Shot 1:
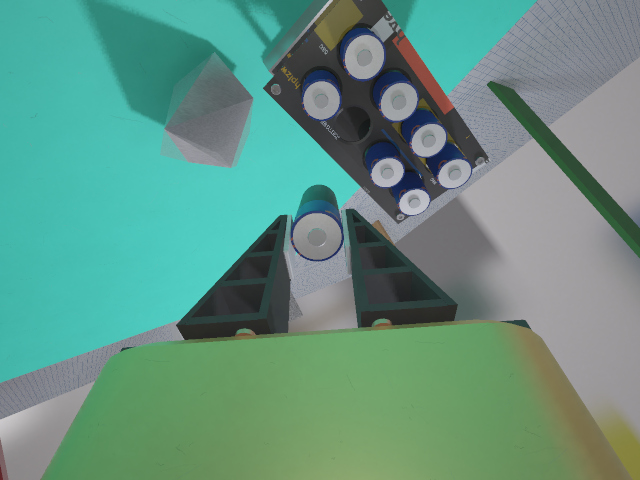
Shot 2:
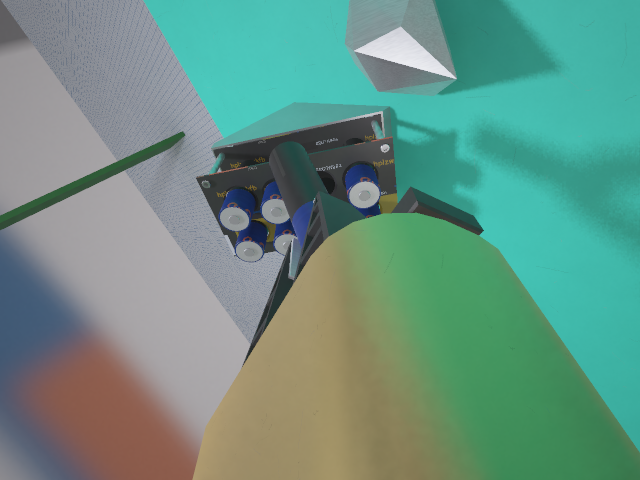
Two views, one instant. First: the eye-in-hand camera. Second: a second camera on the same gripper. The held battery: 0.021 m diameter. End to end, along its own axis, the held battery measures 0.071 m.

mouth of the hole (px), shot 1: (353, 125)
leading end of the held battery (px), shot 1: (319, 202)
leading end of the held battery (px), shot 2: (287, 158)
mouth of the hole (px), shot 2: (319, 185)
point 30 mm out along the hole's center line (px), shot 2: (319, 209)
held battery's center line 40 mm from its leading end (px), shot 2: (309, 206)
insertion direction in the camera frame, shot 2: [-0.01, -0.61, 0.79]
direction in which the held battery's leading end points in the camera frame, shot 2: [-0.31, -0.70, 0.64]
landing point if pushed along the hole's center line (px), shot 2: (291, 135)
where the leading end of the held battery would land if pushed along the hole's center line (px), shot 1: (318, 175)
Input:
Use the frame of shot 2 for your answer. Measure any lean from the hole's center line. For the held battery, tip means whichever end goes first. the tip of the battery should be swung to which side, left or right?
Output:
right
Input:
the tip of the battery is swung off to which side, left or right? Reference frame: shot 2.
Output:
left
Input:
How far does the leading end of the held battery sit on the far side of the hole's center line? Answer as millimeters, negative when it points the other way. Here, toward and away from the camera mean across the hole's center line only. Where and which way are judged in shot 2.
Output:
-34.3
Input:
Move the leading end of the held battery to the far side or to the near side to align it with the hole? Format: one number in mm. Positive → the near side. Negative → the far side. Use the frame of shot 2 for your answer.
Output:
-34.3
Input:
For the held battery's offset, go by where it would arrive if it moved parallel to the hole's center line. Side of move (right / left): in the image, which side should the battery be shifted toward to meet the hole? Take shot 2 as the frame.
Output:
Right
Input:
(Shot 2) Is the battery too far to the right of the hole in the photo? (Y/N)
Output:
N
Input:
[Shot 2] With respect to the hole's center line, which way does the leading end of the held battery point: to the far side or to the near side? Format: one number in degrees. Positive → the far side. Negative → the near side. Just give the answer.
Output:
-8.8
